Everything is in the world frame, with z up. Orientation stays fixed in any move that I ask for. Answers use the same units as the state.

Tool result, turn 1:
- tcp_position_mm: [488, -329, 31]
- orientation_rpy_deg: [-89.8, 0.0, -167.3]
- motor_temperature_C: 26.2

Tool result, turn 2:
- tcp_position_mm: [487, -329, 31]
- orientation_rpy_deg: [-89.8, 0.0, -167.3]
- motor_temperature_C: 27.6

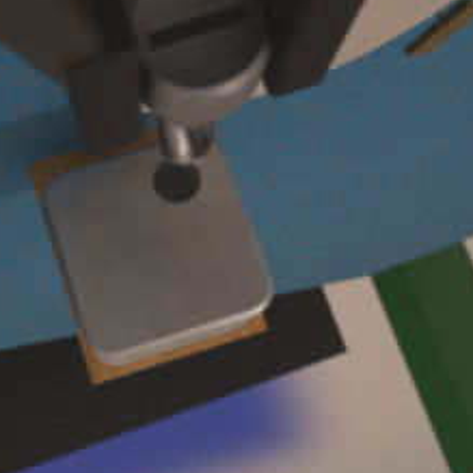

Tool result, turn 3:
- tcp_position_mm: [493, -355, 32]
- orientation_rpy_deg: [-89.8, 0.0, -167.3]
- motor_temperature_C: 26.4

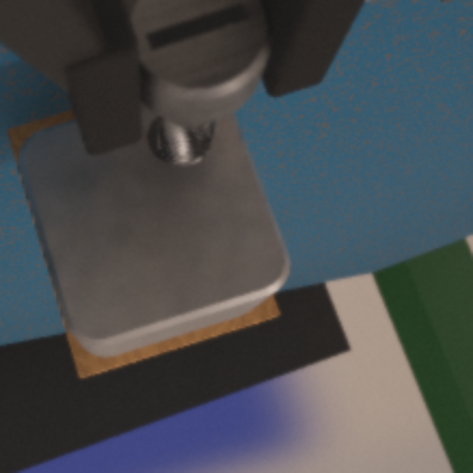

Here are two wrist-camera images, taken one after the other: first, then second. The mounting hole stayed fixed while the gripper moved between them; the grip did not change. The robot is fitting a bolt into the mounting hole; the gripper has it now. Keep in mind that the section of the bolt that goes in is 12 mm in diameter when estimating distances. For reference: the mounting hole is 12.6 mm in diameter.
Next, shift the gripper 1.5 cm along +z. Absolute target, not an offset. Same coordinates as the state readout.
[493, -355, 47]
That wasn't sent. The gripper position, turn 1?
[488, -329, 31]
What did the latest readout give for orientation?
[-89.8, 0.0, -167.3]
